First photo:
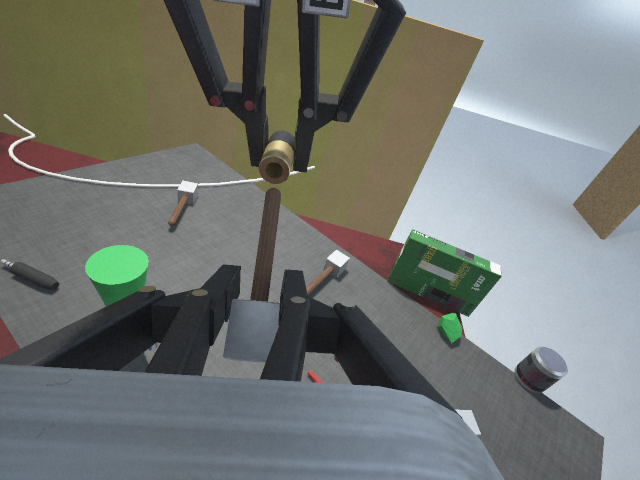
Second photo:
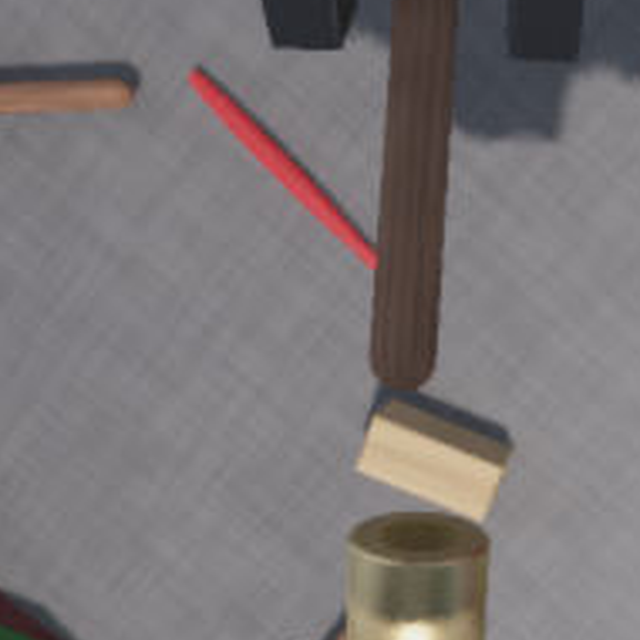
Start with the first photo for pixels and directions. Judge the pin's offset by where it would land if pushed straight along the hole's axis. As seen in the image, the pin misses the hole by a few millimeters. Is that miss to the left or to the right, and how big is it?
To the right, 2.3 mm
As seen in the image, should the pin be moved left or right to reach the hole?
Left
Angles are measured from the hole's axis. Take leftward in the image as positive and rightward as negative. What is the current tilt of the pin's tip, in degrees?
8°
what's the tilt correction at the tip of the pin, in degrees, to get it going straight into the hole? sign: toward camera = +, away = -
-29°
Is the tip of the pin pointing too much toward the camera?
Yes
